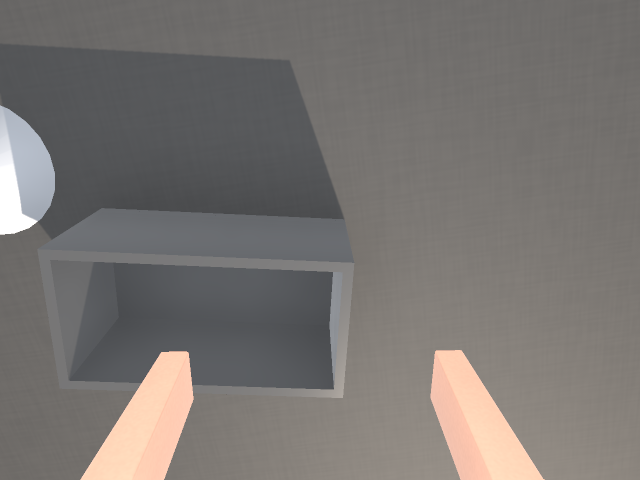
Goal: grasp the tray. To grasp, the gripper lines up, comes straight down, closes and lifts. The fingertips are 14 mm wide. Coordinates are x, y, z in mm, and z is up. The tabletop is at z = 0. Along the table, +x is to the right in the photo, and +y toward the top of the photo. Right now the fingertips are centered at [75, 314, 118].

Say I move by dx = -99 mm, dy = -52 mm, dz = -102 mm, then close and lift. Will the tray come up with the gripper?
No

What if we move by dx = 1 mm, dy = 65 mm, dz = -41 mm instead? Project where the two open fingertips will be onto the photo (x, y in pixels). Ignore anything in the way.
[207, 85] and [417, 85]

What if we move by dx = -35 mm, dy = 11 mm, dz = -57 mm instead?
[126, 249] and [294, 249]
